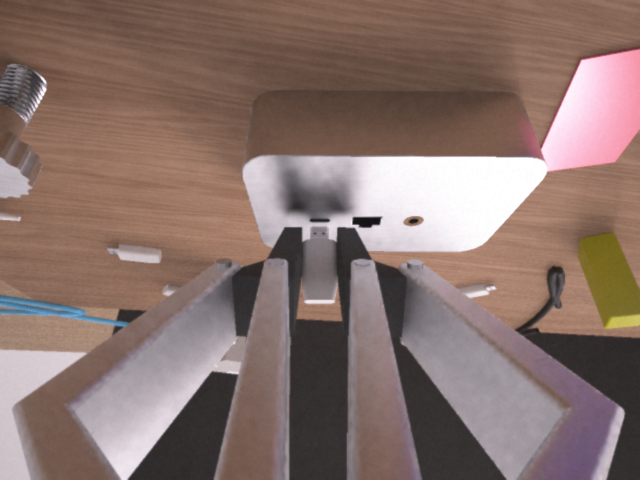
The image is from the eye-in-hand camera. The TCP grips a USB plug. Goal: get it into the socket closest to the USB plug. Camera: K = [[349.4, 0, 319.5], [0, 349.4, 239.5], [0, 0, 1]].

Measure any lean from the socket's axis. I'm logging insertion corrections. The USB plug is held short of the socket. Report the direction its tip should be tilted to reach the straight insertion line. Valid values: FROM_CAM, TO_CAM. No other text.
FROM_CAM

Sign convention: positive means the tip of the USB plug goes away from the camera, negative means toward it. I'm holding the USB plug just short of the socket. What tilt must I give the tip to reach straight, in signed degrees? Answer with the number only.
6

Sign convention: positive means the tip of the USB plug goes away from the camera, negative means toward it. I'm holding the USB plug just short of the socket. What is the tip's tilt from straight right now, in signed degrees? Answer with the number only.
-6

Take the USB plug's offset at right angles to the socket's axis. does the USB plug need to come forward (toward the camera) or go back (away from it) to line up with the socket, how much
forward, 3.1 mm

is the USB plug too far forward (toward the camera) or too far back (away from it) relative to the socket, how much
too far back, 3.1 mm
